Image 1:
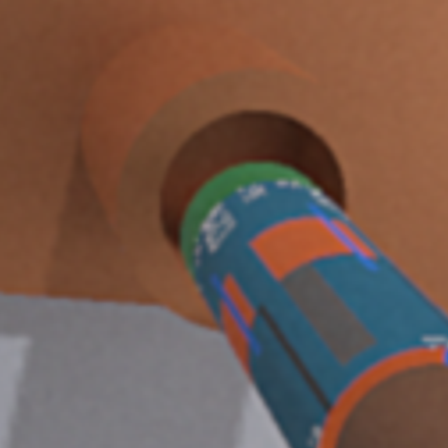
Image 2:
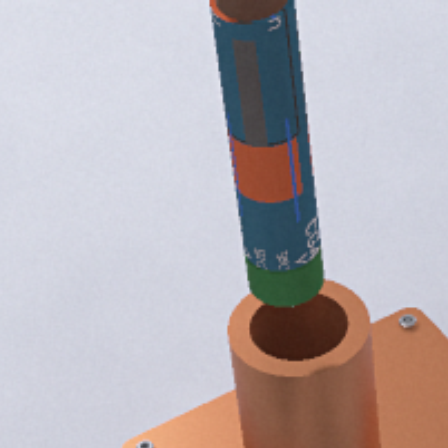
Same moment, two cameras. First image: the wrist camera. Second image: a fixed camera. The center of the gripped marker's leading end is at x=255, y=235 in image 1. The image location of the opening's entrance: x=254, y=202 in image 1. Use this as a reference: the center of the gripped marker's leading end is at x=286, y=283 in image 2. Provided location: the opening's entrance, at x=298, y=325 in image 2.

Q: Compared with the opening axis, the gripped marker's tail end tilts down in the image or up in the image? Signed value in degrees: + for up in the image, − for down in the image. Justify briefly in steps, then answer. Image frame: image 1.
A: Leading end at x=255, y=235
50 mm back along its center line: x=351, y=359
If it were straight, that would be at x=353, y=361
The difference has a component of 2.2 px up in the image
At about 11.13 px/mm, that's 2.2 / 11.13 = 0.2 mm
Its tail end leans asin(0.2 / 50) = 0° that way
Answer: 0
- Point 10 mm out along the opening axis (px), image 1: x=268, y=220
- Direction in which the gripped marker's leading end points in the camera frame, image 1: [-0.27, -0.15, 0.95]
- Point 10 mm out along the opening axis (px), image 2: x=295, y=293
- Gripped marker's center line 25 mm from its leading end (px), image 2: x=276, y=197
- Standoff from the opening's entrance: 14.9 mm
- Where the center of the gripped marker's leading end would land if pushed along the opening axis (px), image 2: x=292, y=332
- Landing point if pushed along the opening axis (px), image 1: x=234, y=208

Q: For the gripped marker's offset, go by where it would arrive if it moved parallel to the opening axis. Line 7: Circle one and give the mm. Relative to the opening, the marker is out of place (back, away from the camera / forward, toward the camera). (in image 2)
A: Forward, toward the camera, 1.9 mm
